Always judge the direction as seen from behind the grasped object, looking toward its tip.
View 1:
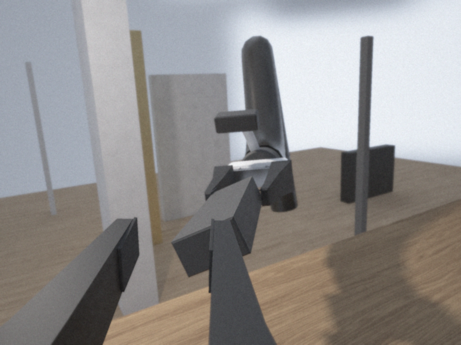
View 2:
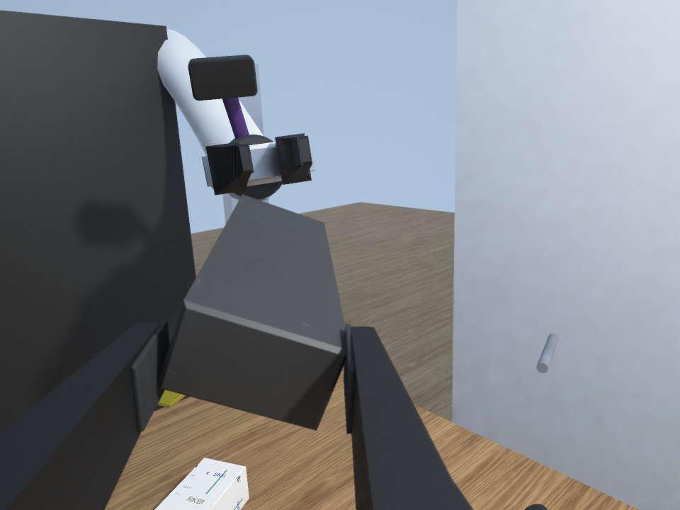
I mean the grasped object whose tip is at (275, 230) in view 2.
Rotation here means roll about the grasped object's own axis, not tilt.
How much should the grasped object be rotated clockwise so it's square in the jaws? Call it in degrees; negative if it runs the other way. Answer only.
-19

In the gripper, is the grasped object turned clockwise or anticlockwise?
clockwise
